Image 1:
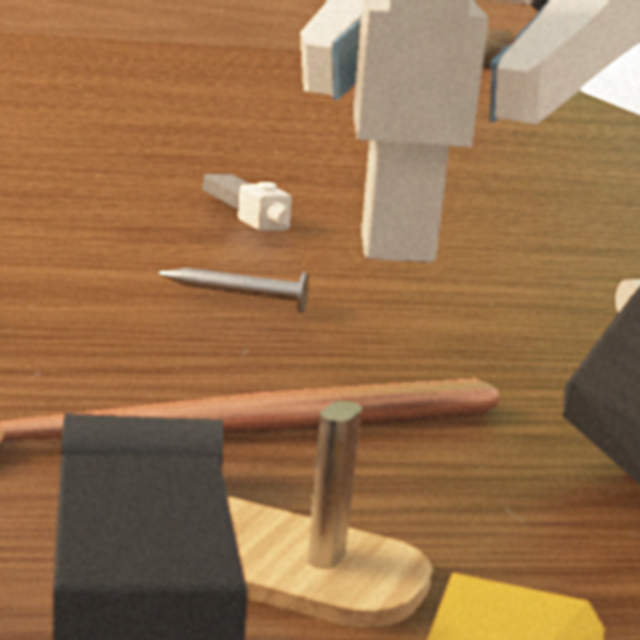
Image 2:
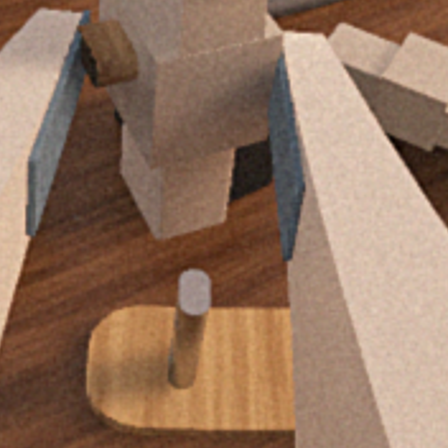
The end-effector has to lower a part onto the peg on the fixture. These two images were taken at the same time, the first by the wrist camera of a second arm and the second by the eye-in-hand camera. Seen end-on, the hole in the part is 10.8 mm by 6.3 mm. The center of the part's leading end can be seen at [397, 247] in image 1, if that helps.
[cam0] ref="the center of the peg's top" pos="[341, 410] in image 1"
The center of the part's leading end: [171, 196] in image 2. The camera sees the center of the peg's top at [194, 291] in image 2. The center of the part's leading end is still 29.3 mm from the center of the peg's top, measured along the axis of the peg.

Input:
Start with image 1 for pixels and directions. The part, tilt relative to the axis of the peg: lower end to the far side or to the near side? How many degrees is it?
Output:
3° to the far side
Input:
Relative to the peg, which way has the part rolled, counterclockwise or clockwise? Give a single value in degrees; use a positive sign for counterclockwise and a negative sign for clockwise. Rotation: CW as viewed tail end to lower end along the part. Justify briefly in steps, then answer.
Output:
Across its lower end, its midline runs from [363, 244] to [431, 249]
Matched to the peg, that would run from [365, 241] to [430, 253]
So it's rolled about 23° counterclockwise
Final answer: 23
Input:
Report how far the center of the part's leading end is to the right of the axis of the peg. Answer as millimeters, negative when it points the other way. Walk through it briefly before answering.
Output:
Lower end at [397, 247], peg at [341, 410]
Gap along the axis ≈ 29.3 mm
Pushed straight on, it lands at [378, 414]
Its miss has a component of 37.5 px right
Scale that way ≈ 5.73 px/mm
Offset = 37.5 / 5.73 = 6.5 mm
Final answer: 6.5
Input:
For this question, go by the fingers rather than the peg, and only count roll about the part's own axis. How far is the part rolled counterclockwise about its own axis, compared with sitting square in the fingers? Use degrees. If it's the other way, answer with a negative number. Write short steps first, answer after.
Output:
Across its lower end, its midline runs from [363, 244] to [431, 249]
Square in the fingers, that would run from [366, 240] to [429, 253]
So it's rolled about 27° counterclockwise
Final answer: 27
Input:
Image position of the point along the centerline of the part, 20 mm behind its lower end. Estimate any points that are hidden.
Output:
[410, 121]
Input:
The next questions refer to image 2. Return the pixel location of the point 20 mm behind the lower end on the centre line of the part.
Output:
[180, 100]
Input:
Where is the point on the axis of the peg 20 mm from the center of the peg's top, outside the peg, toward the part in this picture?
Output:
[205, 224]
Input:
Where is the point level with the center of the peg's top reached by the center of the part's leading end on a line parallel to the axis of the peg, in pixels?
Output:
[159, 300]
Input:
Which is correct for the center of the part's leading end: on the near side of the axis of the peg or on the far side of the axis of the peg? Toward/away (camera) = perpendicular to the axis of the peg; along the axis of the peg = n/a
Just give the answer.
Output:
Near side
